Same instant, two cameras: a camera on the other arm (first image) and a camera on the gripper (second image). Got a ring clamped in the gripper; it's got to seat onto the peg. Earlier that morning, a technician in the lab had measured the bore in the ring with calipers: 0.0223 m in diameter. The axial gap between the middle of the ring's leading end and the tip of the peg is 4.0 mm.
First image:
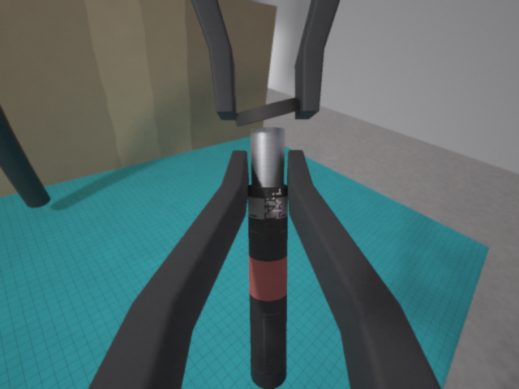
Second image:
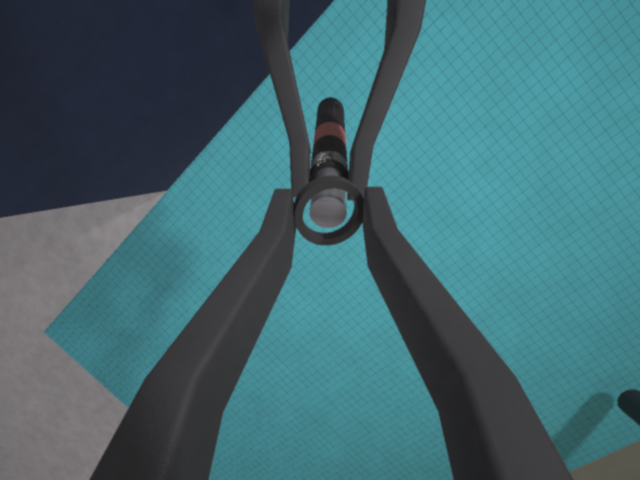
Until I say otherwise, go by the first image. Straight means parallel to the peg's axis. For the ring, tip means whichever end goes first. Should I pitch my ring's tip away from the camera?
No.
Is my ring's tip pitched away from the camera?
Yes.
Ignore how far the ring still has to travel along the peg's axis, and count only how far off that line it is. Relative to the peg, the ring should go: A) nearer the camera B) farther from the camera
B
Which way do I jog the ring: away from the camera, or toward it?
away
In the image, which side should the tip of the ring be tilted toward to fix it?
Left
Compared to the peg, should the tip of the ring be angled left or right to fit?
Left.
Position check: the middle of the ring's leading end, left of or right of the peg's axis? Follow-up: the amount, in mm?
0 mm
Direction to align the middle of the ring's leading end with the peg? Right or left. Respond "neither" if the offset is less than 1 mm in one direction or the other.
neither
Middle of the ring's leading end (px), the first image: [268, 118]
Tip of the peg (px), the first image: [267, 128]
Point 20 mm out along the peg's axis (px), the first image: [267, 83]
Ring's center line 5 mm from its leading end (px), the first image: [265, 107]
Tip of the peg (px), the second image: [328, 213]
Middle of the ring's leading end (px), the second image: [327, 209]
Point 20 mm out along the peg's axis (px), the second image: [327, 243]
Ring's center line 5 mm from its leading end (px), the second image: [330, 214]
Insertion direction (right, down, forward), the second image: [0.02, -0.65, 0.76]
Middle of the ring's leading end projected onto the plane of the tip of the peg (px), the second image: [327, 203]
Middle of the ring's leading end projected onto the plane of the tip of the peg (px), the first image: [268, 127]
